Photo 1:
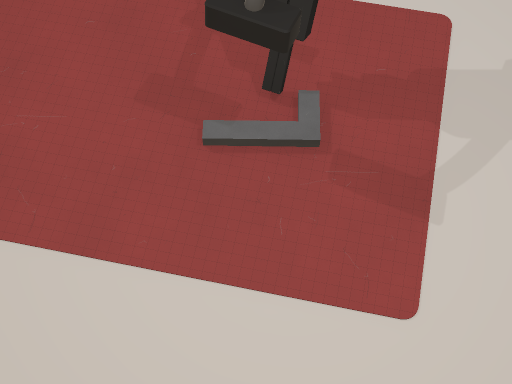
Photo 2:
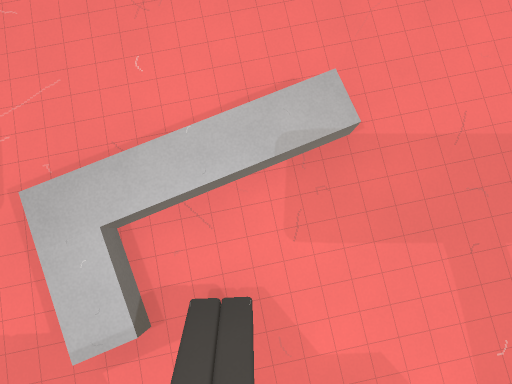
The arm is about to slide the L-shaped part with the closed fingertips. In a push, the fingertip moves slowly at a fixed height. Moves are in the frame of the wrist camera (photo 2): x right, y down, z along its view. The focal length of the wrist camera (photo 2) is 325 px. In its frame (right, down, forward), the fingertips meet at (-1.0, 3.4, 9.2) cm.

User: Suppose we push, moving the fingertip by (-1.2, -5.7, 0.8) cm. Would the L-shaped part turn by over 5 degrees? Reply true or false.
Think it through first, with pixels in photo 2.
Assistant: The push goes from (222, 310) to (186, 117).
In photo 2, it goes mostly up.
The center of mass is at (173, 191).
The push's line passes right of the center of mass.
Pushing up, right of the center of mass, turns it counterclockwise.
Answer: true
